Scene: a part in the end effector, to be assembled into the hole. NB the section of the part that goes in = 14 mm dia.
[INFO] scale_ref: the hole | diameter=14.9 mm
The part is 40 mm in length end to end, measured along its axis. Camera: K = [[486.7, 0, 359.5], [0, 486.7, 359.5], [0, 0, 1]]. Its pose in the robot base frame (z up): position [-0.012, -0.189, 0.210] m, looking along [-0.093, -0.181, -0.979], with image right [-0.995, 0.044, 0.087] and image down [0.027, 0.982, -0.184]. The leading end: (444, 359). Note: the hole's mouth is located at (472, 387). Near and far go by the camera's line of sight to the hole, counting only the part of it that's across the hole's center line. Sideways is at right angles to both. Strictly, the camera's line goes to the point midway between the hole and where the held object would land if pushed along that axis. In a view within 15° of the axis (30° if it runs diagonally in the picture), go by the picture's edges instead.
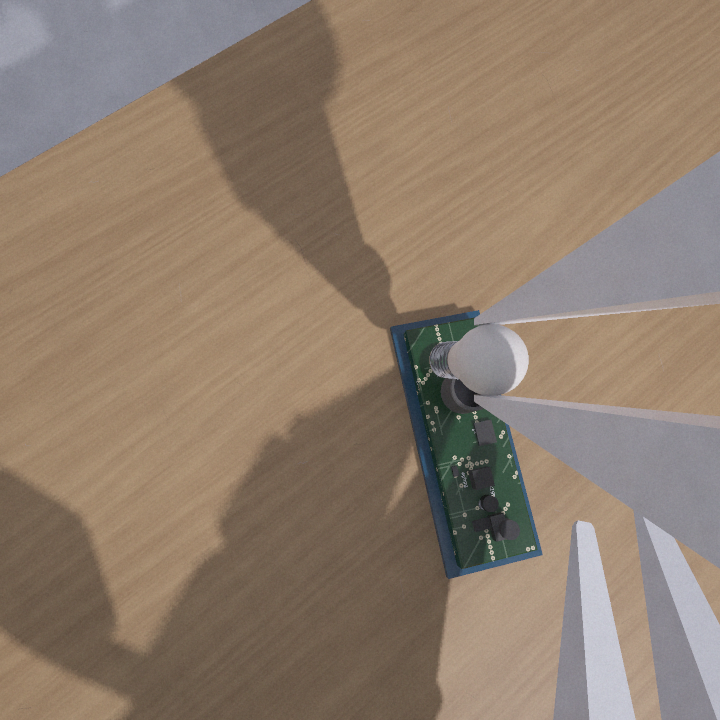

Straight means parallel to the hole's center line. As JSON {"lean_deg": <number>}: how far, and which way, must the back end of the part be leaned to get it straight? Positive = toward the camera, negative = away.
{"lean_deg": 9}
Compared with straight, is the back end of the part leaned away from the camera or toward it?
Away from the camera
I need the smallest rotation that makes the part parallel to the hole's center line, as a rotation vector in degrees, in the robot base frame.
[11, 16, 0]
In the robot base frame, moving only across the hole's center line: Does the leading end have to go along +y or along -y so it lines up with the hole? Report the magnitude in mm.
10 mm +y
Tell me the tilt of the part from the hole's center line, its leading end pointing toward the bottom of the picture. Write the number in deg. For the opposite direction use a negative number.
-16
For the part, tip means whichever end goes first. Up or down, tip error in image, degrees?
Up 16°
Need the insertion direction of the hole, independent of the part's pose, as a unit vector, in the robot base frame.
[0.00, 0.00, -1.00]
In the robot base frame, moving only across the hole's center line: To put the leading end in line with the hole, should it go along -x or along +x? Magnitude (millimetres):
12 mm -x
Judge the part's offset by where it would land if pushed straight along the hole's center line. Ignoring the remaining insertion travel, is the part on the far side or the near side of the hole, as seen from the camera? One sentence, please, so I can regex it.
It is on the near side.
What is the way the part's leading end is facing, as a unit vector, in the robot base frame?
[0.27, -0.18, -0.95]
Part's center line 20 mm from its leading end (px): (474, 359)
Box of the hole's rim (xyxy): [454, 368, 491, 406]
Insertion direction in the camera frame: [-0.09, 0.18, 0.98]
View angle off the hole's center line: 19°
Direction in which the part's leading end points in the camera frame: [-0.35, 0.00, 0.93]
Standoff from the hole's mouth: 5 mm
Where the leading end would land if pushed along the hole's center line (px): (440, 362)
